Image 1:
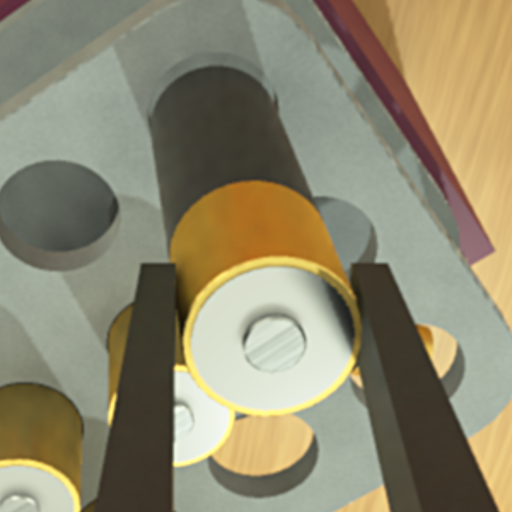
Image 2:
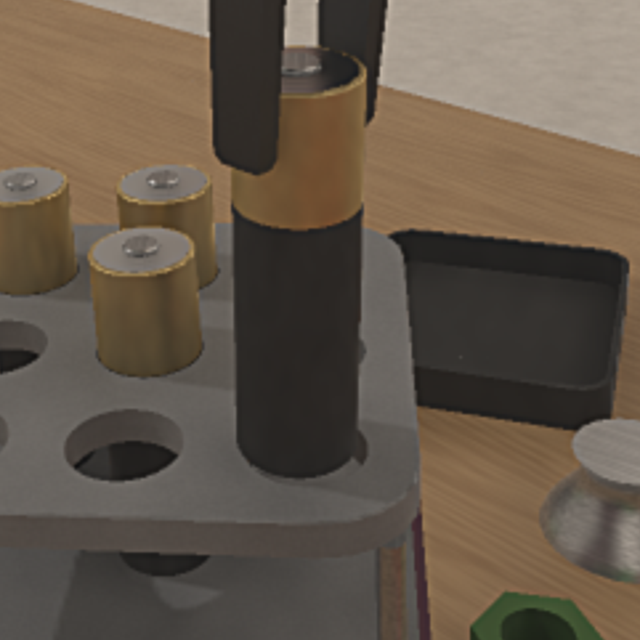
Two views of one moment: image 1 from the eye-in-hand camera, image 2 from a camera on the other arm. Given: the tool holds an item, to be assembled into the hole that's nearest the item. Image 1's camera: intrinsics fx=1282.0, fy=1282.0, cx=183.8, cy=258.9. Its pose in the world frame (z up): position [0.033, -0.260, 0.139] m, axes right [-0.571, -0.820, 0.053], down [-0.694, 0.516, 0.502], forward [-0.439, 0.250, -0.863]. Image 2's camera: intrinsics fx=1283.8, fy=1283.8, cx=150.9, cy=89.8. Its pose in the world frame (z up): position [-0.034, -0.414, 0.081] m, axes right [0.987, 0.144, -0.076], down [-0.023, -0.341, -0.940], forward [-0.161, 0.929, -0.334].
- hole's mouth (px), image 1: (213, 114)
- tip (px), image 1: (214, 126)
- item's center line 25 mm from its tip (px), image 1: (230, 186)
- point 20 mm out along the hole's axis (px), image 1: (222, 168)
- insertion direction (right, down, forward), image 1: [-0.05, -0.50, 0.86]
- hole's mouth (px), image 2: (305, 447)
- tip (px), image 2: (296, 440)
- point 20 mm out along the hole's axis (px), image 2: (301, 347)
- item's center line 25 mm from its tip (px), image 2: (296, 318)
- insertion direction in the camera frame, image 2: [0.08, 0.94, 0.33]
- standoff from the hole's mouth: 0.9 mm
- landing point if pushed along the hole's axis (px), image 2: (296, 444)
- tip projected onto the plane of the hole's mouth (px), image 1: (213, 124)
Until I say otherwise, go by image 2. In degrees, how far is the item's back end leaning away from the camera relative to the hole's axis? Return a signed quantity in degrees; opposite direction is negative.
-3
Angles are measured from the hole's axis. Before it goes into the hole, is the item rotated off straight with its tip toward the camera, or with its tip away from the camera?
It's rotated with its tip away from the camera.
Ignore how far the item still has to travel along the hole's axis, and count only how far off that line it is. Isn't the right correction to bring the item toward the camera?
Yes
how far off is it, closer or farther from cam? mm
farther, 1.1 mm
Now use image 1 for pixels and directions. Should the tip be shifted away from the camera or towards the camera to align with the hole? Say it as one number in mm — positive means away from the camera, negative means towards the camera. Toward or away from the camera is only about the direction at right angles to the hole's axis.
-1.8
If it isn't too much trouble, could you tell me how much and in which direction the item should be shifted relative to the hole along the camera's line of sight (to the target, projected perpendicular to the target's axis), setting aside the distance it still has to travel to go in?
1.8 mm toward the camera
